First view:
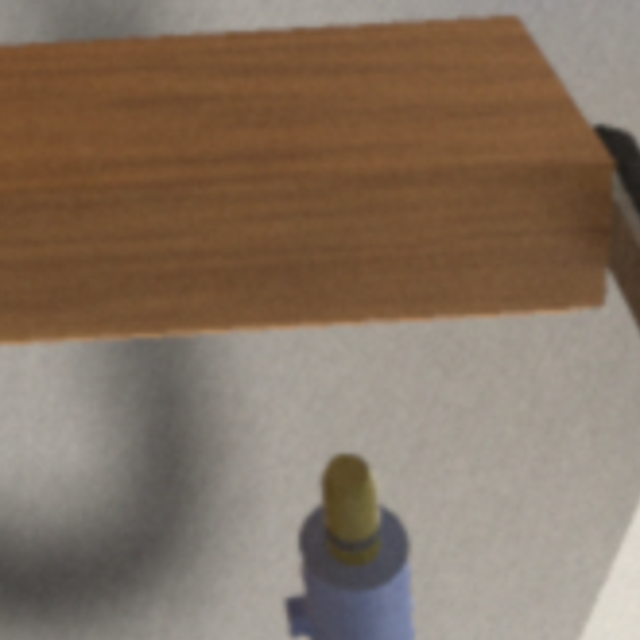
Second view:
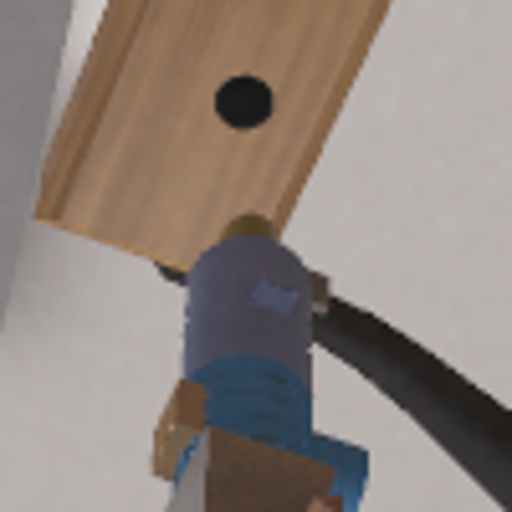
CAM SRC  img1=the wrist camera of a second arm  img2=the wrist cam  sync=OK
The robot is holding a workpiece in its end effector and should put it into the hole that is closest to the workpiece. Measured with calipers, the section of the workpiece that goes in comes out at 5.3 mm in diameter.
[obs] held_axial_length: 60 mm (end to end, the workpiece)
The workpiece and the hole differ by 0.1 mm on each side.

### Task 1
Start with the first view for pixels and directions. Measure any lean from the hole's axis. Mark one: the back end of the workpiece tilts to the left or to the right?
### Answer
right
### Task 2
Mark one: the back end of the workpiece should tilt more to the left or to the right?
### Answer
left
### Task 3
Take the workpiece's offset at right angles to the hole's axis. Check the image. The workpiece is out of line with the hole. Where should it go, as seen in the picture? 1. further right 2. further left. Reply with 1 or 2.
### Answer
2
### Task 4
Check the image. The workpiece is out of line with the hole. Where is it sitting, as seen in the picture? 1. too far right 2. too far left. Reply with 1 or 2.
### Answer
1
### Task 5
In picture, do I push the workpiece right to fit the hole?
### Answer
No
